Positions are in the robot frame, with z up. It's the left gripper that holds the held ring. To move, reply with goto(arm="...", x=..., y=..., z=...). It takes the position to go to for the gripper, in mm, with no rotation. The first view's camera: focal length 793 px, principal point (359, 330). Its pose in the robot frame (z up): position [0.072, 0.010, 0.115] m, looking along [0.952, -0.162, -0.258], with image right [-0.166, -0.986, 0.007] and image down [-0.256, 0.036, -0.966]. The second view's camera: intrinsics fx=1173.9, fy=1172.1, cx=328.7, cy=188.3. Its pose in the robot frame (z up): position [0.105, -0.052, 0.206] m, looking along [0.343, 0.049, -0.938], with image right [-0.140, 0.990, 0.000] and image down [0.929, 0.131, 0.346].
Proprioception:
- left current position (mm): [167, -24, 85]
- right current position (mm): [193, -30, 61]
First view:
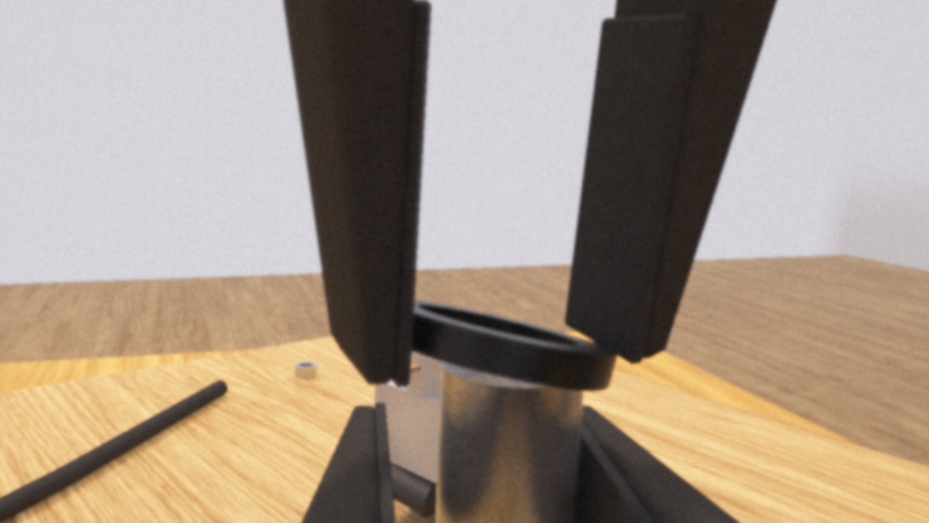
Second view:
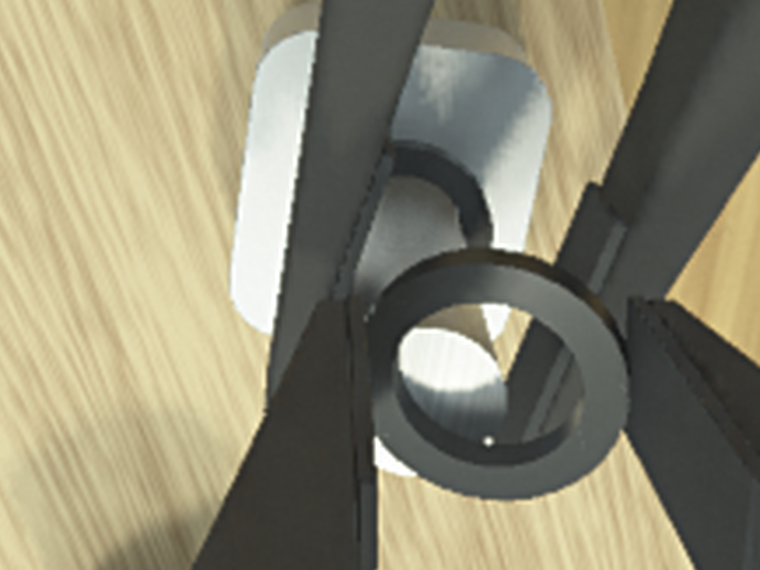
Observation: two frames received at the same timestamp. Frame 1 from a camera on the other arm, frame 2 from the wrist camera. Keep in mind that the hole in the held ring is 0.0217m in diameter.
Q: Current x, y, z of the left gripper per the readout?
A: [167, -24, 85]

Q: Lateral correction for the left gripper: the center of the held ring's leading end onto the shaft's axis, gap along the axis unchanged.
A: goto(arm="left", x=175, y=-31, z=85)
